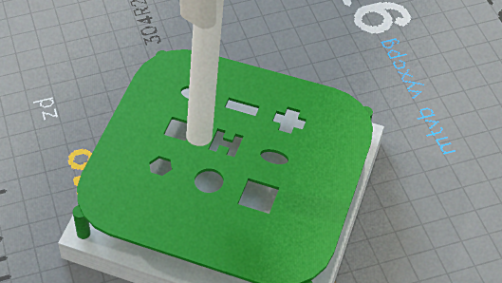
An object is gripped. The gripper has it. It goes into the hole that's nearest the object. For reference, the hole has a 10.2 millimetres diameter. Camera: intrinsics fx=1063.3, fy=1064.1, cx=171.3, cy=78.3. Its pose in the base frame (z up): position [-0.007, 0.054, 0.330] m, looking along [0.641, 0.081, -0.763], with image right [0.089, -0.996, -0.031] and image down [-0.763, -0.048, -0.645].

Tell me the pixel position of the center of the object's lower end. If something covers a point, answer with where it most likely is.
(199, 136)
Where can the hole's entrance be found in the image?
(208, 180)
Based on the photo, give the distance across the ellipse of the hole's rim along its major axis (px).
29 px
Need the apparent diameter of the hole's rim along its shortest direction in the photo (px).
24 px
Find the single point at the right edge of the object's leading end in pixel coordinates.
(212, 136)
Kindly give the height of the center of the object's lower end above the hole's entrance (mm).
23 mm
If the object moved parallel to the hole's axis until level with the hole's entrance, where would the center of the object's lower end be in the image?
(200, 176)
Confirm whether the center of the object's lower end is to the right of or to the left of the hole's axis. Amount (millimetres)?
Left, 3 mm
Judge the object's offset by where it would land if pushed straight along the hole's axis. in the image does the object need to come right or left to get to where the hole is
right
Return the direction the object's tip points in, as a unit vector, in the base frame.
[-0.12, 0.05, -0.99]
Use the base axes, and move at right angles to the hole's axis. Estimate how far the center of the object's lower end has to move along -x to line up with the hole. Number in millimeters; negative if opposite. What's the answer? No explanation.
+1
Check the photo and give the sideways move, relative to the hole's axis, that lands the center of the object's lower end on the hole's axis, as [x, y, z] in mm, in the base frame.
[-1.3, -3.2, 0.0]
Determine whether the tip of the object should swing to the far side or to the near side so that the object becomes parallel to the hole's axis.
Far side
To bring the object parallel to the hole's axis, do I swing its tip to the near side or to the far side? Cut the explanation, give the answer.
Far side
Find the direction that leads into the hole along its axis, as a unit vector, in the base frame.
[0.00, 0.00, -1.00]
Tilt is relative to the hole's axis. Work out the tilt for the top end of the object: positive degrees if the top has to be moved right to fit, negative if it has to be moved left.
-4°
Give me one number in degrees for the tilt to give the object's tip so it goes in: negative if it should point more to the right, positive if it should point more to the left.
-4°
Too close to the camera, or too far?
Too far.
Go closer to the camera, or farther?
Closer.
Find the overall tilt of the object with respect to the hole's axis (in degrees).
8 degrees
